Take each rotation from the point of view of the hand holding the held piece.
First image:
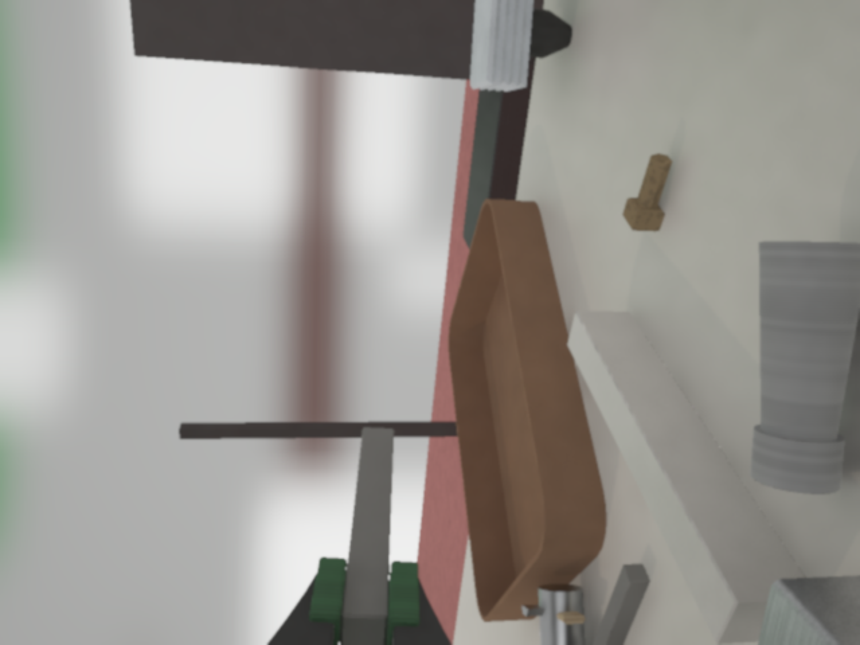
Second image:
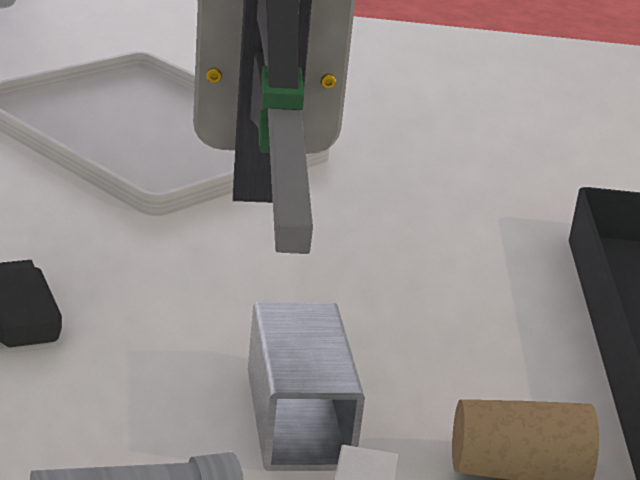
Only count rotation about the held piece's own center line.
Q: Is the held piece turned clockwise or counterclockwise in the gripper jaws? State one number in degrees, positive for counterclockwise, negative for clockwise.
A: 1
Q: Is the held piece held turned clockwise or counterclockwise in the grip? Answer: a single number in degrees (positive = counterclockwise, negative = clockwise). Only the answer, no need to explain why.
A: 1
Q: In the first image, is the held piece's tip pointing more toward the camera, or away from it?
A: Away
